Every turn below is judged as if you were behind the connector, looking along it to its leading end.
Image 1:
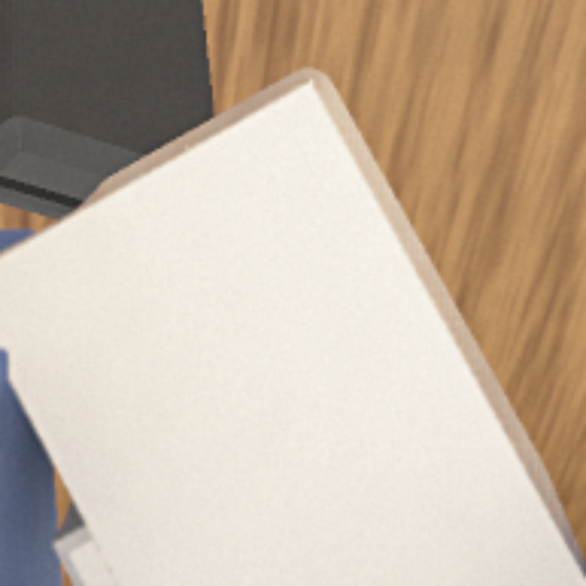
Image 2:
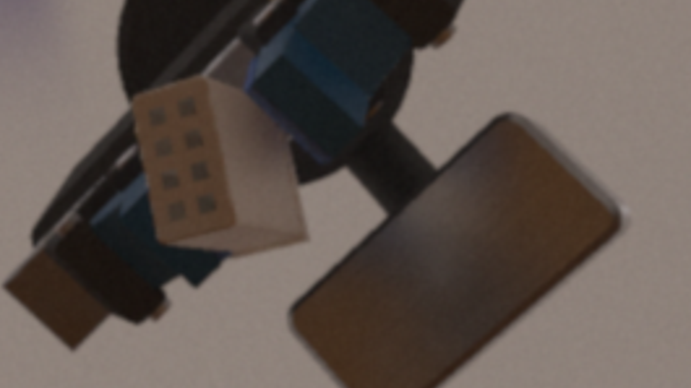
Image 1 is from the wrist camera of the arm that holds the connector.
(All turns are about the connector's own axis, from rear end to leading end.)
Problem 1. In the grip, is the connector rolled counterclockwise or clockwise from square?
Counterclockwise
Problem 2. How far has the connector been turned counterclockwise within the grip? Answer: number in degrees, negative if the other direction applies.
+29.3
